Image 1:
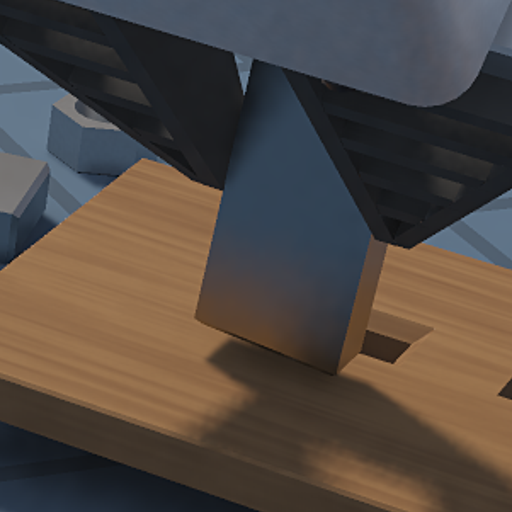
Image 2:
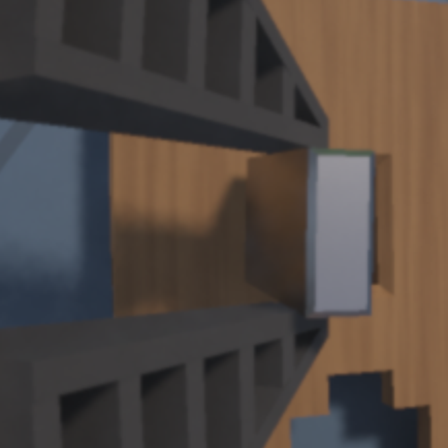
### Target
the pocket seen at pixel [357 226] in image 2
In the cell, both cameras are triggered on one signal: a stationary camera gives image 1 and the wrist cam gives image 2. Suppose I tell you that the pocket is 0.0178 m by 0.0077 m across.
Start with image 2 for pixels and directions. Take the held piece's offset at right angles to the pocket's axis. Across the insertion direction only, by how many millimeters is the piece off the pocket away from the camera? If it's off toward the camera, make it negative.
-13.8 mm
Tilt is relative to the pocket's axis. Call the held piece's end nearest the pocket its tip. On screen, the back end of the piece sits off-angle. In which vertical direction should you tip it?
Up
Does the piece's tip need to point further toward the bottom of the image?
Yes
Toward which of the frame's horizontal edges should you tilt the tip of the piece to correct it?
Toward the bottom edge
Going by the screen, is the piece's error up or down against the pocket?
The error is up on the screen.
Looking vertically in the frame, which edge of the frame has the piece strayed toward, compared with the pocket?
The top edge
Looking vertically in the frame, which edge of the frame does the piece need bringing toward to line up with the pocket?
The bottom edge
